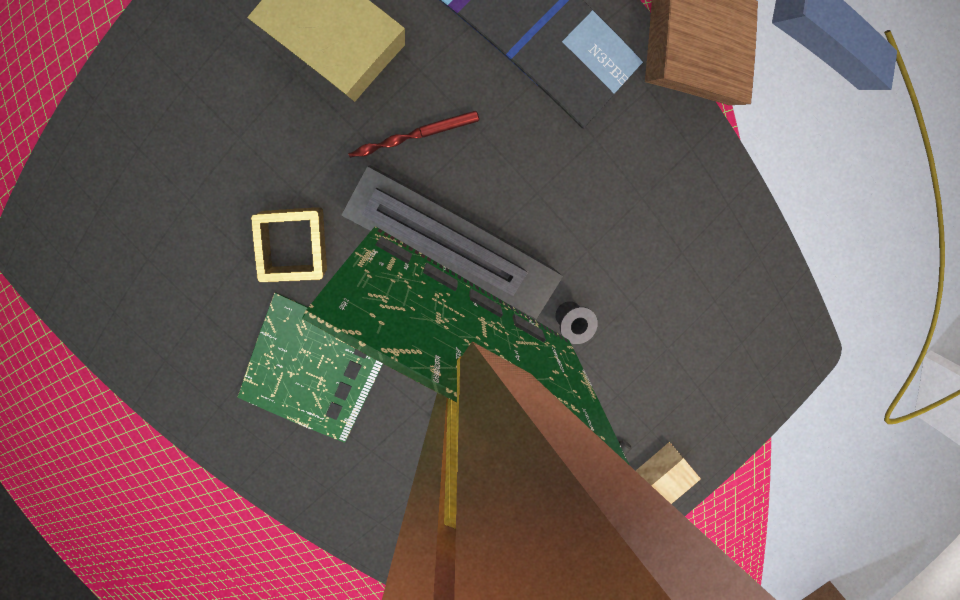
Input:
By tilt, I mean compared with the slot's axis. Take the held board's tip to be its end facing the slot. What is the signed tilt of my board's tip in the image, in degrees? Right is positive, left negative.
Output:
6°

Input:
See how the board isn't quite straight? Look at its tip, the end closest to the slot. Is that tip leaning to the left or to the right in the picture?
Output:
Right

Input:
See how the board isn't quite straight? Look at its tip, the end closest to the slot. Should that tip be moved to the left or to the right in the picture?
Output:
Left

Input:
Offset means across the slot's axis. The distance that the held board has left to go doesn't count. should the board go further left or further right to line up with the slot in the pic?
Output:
further left

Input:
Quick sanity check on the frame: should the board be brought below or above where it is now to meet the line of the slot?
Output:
Below

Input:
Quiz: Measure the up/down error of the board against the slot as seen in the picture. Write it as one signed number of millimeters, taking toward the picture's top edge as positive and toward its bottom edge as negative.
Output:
+3.0 mm

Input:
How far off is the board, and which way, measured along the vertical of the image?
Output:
3.0 mm toward the top

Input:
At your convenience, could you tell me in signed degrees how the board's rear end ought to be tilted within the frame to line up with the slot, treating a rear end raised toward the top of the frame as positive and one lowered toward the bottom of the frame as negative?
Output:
+2°
